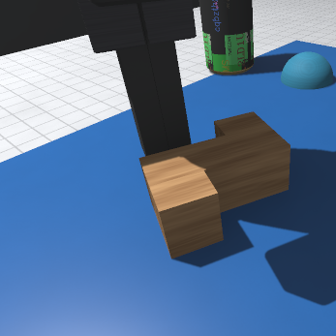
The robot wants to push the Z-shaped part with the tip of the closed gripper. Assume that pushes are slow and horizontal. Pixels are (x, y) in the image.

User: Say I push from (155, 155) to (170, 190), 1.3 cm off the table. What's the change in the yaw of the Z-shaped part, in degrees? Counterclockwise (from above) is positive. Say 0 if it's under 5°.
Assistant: 26
